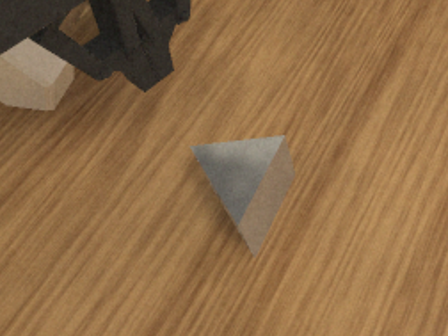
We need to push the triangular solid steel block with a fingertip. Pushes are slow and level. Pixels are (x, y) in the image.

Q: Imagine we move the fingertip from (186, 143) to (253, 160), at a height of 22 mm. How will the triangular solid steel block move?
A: It slides, and turns clockwise by about 15° (seen from above).

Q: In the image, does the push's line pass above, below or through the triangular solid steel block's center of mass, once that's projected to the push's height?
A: Above it

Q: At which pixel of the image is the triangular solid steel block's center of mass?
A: (246, 186)

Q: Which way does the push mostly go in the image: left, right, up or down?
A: right
